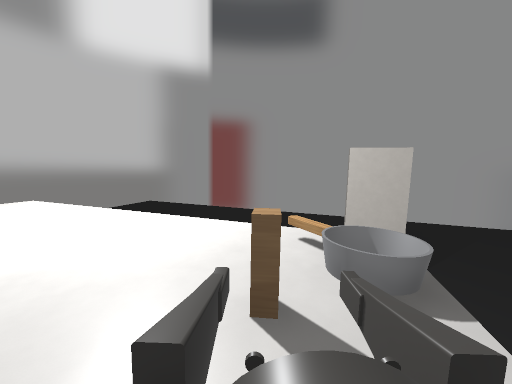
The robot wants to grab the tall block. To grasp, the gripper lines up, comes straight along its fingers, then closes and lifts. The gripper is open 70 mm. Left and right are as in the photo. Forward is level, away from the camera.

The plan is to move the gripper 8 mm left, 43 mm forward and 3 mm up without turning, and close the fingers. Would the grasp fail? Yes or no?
Yes

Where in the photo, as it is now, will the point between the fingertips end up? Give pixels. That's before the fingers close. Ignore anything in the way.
[268, 251]

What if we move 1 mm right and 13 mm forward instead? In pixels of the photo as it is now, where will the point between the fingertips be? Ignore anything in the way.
[283, 271]

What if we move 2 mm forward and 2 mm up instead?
[284, 276]

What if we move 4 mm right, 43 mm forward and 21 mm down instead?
[281, 279]

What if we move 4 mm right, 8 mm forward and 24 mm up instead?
[290, 241]

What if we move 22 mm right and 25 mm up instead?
[320, 244]

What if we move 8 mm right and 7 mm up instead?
[296, 271]

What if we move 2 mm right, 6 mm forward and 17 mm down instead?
[285, 301]

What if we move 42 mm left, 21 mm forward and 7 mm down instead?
[223, 274]
